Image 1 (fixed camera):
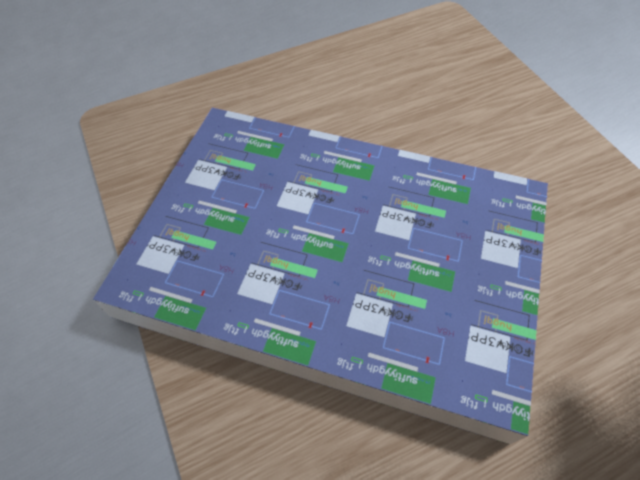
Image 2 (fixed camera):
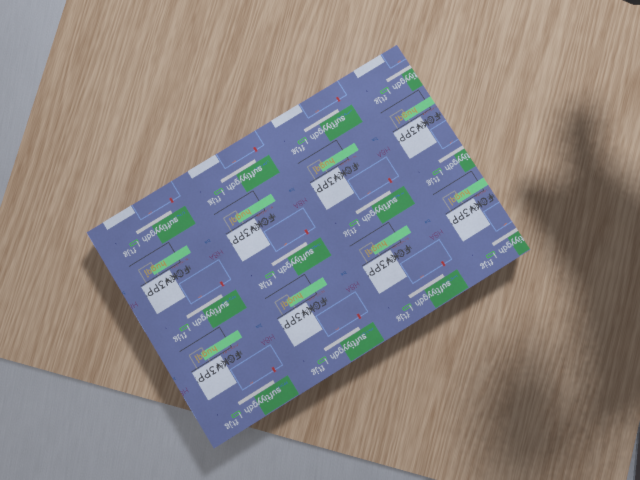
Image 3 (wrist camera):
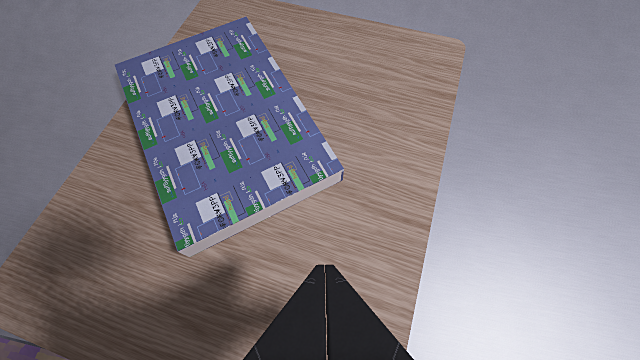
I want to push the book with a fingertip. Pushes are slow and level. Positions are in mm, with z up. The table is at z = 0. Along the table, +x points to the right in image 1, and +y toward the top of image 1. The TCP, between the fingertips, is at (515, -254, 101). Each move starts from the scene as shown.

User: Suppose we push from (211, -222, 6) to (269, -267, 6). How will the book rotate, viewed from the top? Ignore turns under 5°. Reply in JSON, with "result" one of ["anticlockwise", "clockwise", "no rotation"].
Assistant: {"result": "anticlockwise"}

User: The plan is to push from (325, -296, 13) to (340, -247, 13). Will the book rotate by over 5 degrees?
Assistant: No.

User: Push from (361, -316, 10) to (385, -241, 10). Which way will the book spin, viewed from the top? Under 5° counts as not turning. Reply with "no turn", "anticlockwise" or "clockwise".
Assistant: anticlockwise

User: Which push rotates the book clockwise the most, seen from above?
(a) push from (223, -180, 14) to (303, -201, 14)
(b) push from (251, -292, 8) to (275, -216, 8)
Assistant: (b)

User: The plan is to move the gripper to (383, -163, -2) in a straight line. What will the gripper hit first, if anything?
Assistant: The book

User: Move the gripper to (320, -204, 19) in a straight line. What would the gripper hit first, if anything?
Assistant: The book

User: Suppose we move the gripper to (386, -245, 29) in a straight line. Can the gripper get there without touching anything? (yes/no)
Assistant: yes

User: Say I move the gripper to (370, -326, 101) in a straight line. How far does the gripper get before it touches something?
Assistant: All the way
